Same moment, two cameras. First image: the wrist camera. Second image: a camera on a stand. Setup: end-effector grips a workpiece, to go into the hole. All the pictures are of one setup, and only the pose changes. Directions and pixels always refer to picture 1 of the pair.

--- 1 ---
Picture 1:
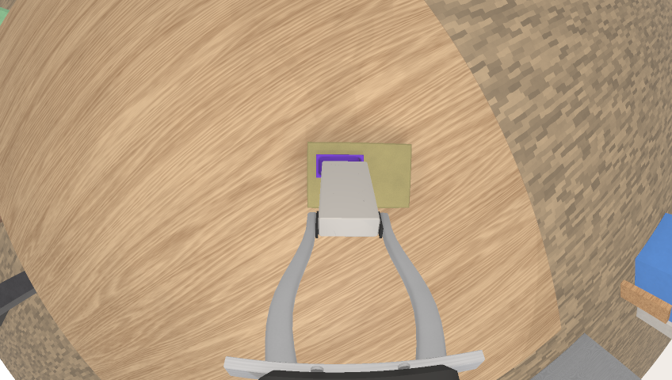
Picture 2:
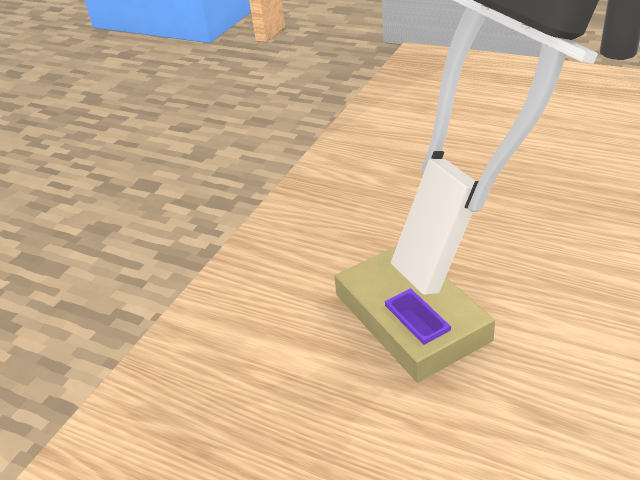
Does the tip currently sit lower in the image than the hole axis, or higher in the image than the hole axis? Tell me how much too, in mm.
0 mm
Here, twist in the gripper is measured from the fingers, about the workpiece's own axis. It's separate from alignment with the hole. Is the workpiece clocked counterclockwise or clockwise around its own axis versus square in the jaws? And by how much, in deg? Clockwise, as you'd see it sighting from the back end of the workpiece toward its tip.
0°
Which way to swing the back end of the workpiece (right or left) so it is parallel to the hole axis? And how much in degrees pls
Right, 1°

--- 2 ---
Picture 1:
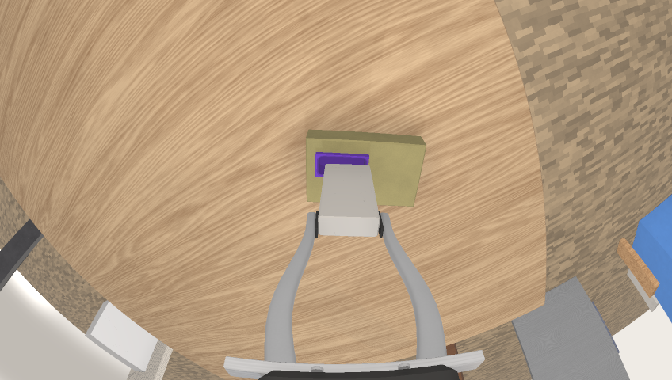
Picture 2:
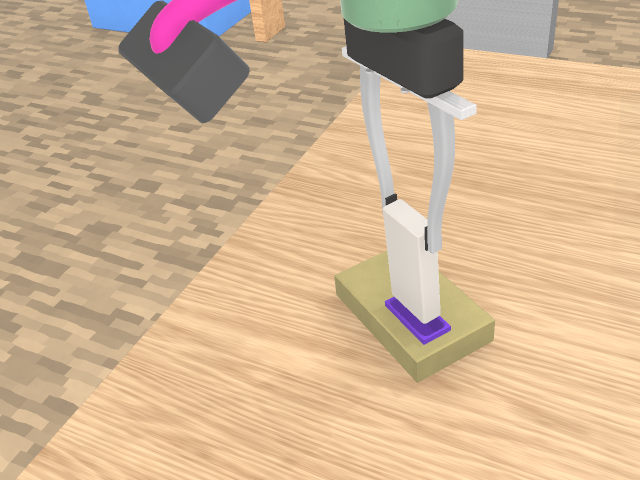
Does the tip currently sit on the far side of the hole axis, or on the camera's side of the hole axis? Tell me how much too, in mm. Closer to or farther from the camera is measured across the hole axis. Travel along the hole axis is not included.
Far side, 3 mm
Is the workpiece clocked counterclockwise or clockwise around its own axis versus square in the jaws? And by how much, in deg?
0°
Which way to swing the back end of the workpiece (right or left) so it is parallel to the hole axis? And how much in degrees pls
0°

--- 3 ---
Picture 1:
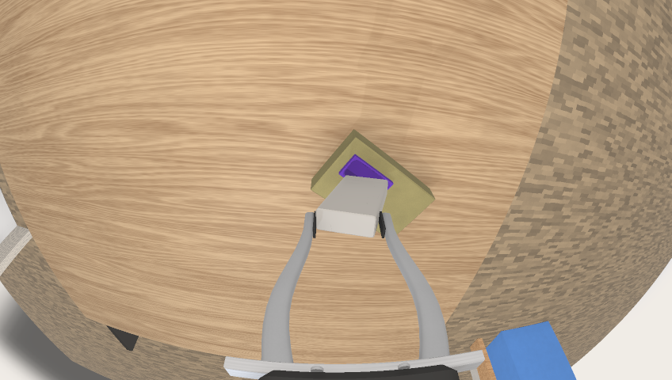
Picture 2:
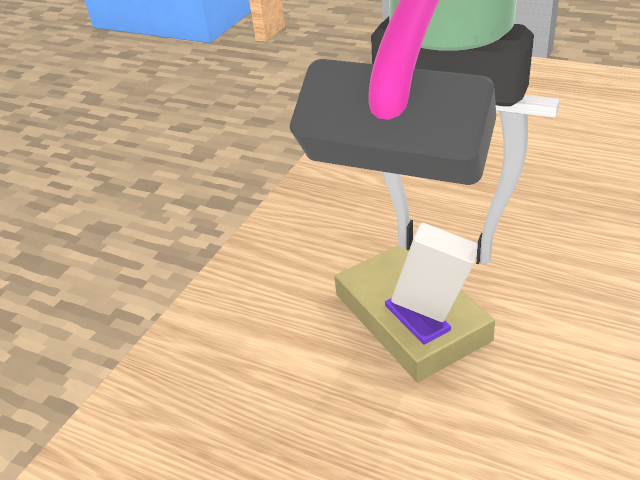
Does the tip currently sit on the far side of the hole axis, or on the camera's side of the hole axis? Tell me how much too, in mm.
Far side, 1 mm
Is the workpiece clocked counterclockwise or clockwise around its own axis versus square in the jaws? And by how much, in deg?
Clockwise, 1°
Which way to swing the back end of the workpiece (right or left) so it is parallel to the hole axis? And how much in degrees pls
Right, 13°

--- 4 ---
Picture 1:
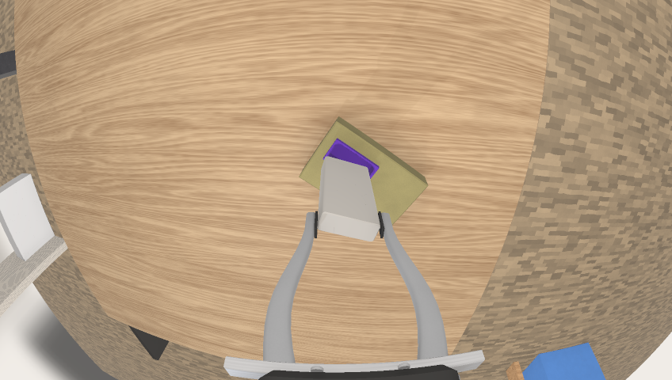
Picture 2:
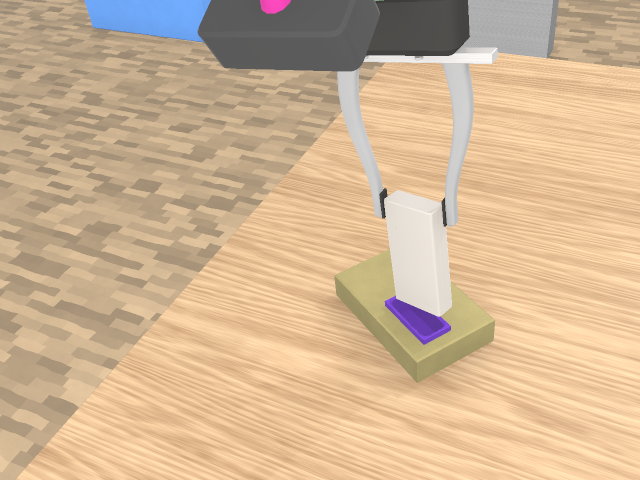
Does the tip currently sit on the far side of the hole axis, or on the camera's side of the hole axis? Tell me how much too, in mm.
Far side, 1 mm
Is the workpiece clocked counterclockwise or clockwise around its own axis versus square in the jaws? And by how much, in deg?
Clockwise, 16°
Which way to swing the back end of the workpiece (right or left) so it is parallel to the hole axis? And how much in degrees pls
Left, 7°

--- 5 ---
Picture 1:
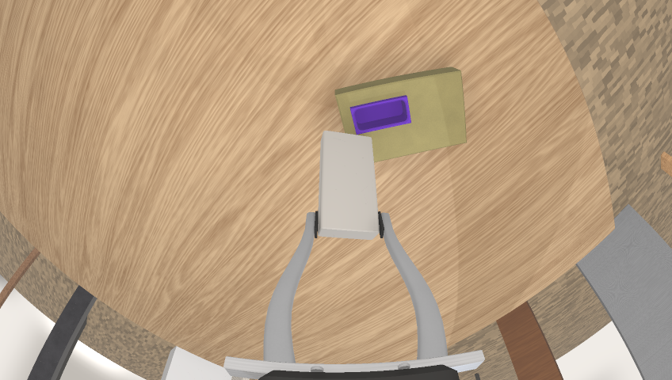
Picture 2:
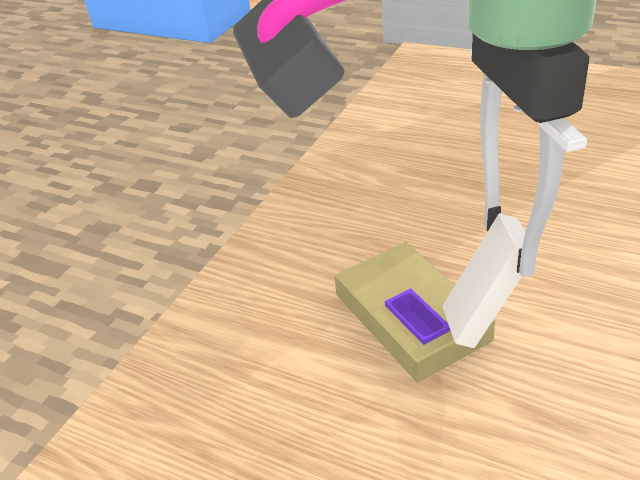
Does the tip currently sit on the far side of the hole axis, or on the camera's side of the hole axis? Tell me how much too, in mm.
Far side, 9 mm
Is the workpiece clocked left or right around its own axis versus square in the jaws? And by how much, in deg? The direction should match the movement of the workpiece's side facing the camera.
Right, 11°
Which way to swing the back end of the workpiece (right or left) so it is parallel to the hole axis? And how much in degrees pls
Right, 9°
